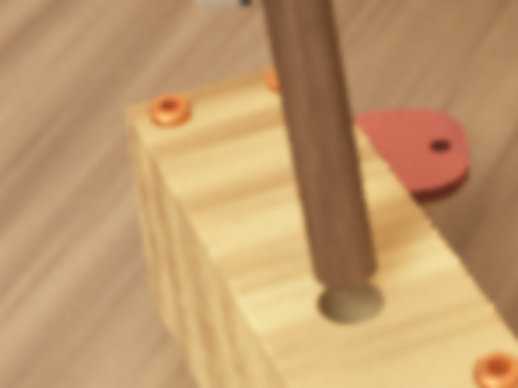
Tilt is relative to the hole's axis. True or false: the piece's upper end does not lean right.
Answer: true
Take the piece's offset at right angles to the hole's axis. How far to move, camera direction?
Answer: 2.1 mm toward the camera.
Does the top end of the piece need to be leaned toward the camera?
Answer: Yes
